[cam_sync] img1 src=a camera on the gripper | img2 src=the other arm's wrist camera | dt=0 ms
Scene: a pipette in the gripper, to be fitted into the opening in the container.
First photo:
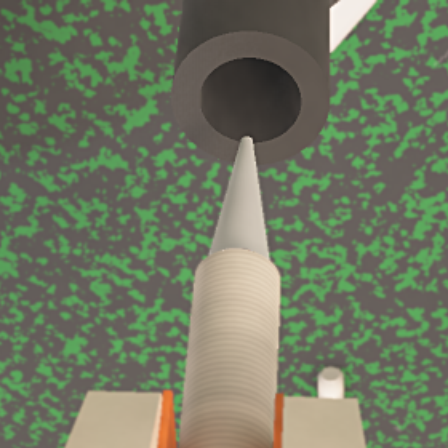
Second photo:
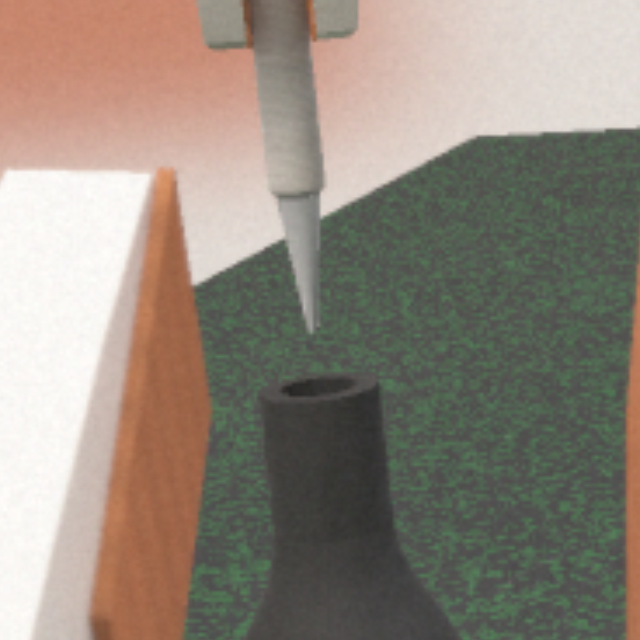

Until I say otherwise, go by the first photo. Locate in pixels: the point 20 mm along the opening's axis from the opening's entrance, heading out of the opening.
[241, 241]
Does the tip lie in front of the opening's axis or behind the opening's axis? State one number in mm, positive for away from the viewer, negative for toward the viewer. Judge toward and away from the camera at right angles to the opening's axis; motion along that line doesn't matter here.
-1.1
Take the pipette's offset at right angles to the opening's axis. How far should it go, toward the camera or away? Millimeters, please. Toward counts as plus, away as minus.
-1.1 mm
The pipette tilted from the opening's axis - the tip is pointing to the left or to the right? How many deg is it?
0 degrees
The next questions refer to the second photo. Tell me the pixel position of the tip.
[312, 331]
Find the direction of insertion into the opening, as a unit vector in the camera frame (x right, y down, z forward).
[0.09, 0.98, 0.20]
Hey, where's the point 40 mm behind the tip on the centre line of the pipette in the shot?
[278, 18]
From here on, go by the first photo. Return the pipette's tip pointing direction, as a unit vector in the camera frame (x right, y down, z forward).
[0.03, -0.79, 0.61]
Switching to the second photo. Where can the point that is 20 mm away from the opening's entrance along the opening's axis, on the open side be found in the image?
[301, 234]
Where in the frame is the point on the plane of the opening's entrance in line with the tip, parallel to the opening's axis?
[319, 388]
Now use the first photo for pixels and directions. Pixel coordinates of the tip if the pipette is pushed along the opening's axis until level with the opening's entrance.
[250, 91]
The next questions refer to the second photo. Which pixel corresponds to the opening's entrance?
[318, 386]
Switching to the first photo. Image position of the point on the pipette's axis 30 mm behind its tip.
[230, 382]
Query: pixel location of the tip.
[246, 141]
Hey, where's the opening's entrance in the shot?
[250, 101]
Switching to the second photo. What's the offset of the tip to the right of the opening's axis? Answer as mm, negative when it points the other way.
+0.1
